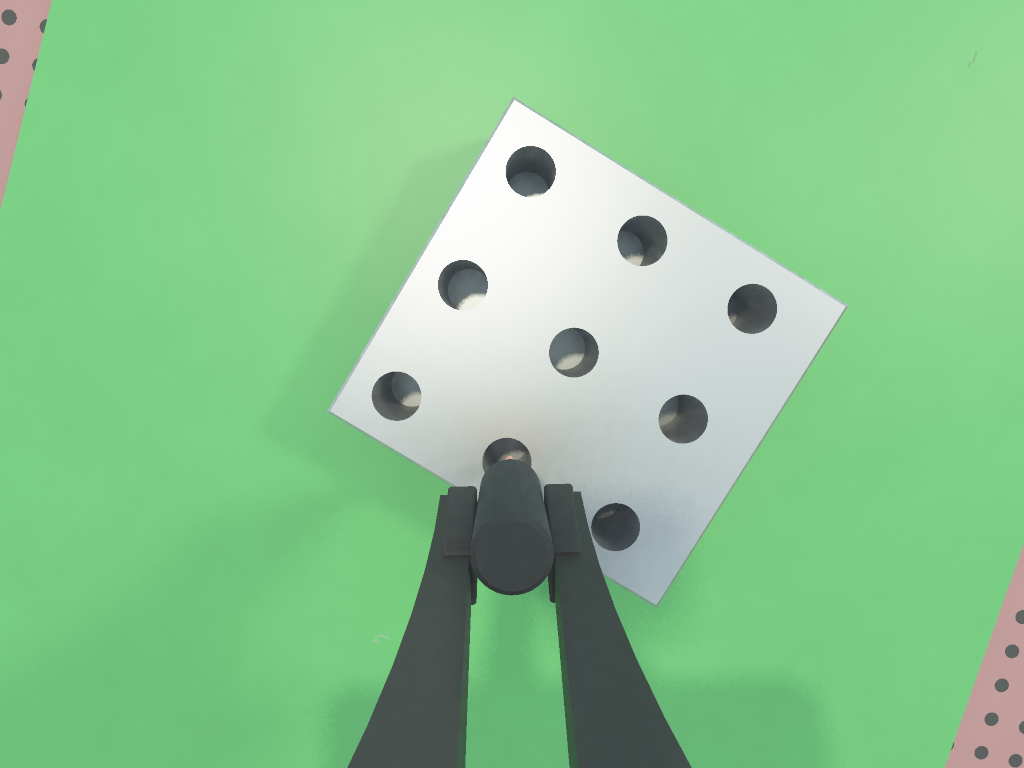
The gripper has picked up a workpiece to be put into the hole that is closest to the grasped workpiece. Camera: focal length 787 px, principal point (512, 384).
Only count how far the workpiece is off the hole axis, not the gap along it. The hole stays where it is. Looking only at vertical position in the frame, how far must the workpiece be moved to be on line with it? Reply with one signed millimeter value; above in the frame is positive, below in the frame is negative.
-1 mm
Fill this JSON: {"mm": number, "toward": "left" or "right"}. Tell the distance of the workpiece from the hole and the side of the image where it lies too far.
{"mm": 1, "toward": "right"}
